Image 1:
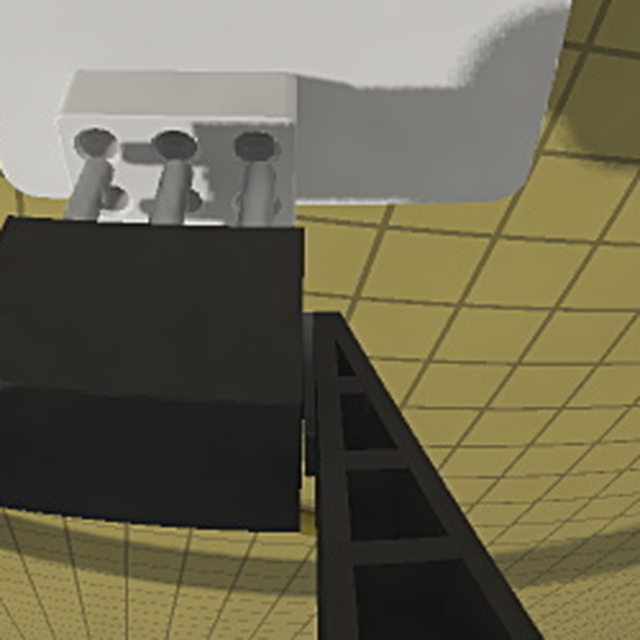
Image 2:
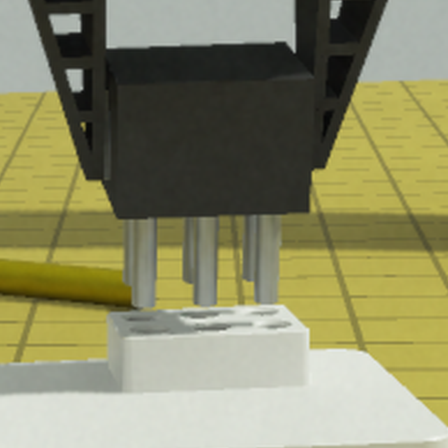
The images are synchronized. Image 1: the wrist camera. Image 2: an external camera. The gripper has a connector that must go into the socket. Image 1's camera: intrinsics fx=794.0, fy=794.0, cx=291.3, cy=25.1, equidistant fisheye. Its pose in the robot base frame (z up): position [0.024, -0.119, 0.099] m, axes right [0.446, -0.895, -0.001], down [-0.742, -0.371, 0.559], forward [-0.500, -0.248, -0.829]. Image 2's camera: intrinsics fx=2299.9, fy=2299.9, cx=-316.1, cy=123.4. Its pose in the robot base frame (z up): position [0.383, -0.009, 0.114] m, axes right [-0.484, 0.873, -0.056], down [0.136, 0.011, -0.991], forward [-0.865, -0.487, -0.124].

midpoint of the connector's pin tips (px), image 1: (181, 205)
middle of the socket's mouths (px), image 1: (178, 177)
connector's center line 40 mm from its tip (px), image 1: (135, 412)
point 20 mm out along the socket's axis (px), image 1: (164, 277)
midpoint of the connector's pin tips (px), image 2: (199, 290)
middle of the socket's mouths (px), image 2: (205, 320)
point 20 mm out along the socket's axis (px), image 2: (202, 222)
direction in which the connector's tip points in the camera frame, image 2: [0.05, 0.95, 0.30]
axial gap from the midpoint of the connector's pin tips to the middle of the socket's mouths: 6.1 mm
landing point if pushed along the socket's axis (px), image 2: (200, 320)
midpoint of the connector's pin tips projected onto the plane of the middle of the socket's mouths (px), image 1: (185, 177)
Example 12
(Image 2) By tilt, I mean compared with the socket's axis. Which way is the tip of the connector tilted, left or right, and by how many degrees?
Left, 2.7 degrees
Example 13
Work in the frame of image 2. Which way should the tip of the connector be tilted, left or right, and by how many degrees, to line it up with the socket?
Right, 2.7 degrees
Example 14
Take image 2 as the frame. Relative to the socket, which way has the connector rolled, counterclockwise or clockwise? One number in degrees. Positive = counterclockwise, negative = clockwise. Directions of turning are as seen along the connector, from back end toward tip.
0.4
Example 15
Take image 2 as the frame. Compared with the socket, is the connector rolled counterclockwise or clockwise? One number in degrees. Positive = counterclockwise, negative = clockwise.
0.4
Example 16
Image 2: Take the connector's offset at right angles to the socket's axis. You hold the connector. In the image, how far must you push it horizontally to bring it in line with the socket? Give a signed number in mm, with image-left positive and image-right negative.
-0.9 mm
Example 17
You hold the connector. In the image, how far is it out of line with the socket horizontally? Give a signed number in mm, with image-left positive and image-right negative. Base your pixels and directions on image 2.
+0.9 mm
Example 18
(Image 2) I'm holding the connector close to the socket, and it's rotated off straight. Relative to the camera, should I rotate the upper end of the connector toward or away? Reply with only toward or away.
away
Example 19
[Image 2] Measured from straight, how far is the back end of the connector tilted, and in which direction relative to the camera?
10.3°, toward the camera
